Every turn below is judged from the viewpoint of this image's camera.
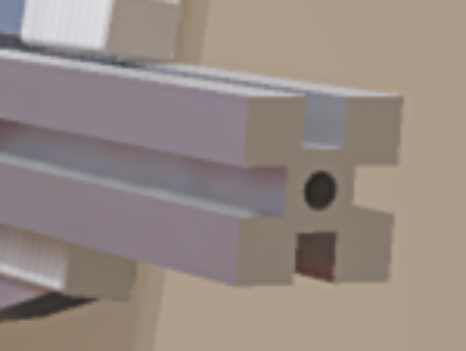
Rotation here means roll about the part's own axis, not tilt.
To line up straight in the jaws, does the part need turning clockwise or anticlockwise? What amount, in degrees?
clockwise, 7.6 degrees
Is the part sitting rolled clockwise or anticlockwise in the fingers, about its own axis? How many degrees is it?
anticlockwise, 7.6 degrees
